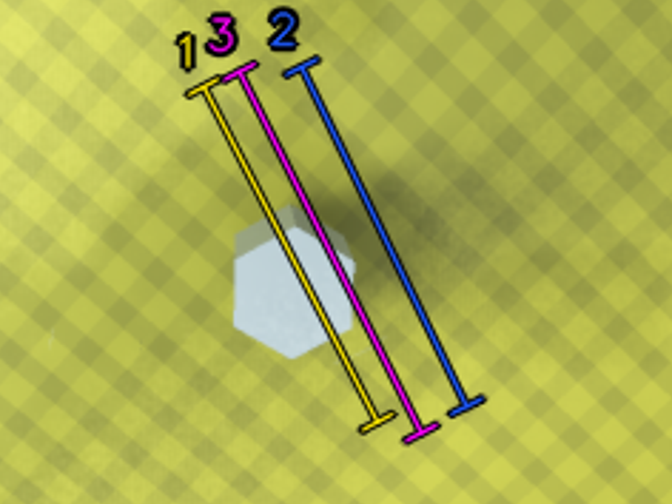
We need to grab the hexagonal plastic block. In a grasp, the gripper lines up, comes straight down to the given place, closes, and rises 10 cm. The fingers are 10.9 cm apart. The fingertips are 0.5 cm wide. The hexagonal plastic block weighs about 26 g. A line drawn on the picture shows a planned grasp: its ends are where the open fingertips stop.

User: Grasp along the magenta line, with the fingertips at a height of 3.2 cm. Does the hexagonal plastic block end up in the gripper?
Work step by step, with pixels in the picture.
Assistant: Open fingertips: (239, 71) and (421, 432)
Way in: clear.
The fingers overlap it by 0.3 cm from their tips.
They meet a corner or a slope.
That's too steep for friction to hold.
Answer: No.
